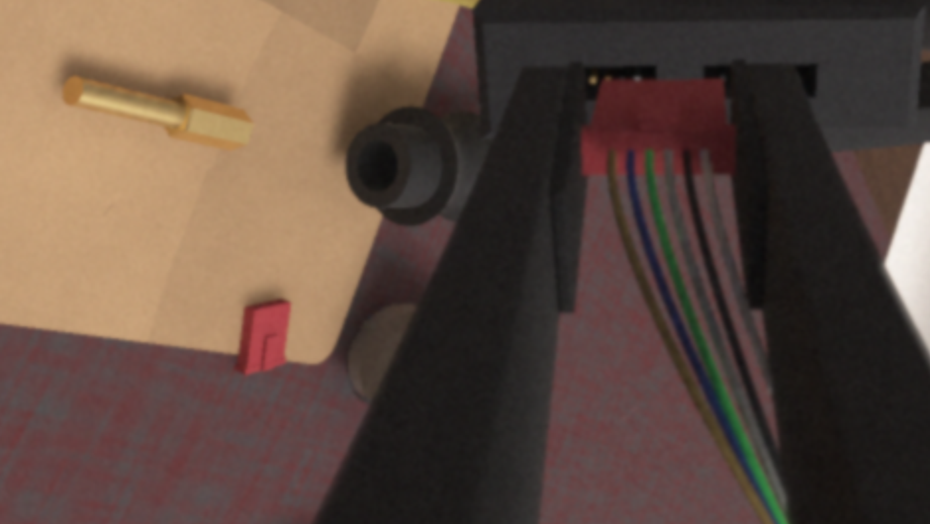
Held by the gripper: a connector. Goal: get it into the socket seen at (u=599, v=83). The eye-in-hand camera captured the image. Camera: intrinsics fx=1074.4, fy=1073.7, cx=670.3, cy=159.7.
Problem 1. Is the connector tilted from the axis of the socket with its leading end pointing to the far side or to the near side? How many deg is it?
Far side, 0.7 deg
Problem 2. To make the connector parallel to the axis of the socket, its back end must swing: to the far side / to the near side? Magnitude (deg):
Far side, 0.7 deg
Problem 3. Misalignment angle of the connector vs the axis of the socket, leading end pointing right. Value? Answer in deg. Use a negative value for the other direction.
1.4
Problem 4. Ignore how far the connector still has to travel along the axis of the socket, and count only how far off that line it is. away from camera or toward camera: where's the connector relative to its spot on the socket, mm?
toward camera, 2.1 mm
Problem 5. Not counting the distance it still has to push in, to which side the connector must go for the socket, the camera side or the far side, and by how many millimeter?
To the far side, 2.1 mm.
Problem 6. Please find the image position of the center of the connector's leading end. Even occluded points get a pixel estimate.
[662, 96]
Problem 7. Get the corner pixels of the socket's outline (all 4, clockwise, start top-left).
[541, 66], [656, 65], [657, 99], [543, 100]
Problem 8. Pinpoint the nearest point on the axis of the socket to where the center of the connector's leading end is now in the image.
[595, 105]
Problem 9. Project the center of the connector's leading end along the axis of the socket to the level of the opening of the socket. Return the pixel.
[662, 74]
